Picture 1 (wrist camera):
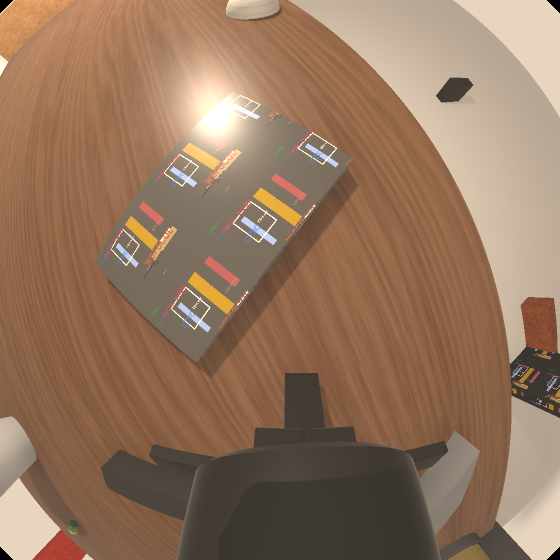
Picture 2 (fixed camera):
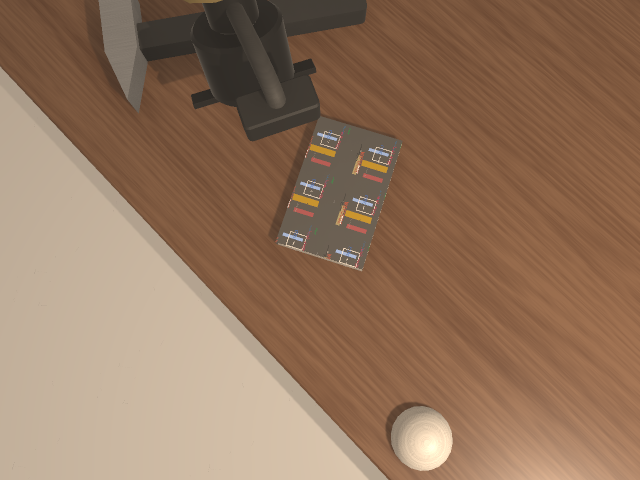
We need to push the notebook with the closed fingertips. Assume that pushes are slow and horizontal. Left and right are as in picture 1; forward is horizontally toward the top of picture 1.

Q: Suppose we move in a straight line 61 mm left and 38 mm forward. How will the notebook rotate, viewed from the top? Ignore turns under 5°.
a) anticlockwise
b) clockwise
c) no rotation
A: b

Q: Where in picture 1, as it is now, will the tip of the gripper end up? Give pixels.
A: (179, 306)

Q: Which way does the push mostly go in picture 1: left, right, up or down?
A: left

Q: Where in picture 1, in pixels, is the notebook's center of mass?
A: (211, 208)

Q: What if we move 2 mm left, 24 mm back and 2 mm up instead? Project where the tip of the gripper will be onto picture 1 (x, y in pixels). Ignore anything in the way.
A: (294, 423)

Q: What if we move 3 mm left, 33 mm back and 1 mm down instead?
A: (293, 434)
